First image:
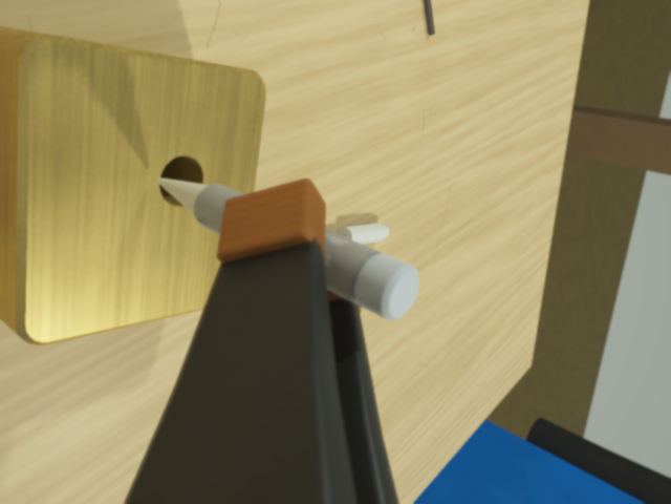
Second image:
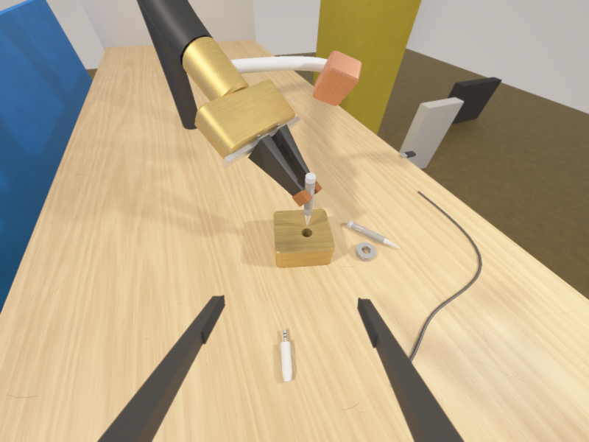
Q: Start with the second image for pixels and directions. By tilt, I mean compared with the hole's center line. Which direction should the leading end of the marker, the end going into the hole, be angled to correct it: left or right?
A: left

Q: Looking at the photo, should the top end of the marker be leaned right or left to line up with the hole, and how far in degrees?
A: Right, 2°

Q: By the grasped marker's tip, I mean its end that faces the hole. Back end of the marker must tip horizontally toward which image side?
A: Right

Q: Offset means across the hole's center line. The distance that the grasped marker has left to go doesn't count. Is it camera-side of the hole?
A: No.

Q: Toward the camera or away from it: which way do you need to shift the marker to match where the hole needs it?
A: Toward

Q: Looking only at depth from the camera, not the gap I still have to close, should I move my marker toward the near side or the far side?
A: Toward the near side.

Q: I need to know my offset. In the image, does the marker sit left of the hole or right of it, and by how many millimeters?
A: Left of it, 1.1 mm
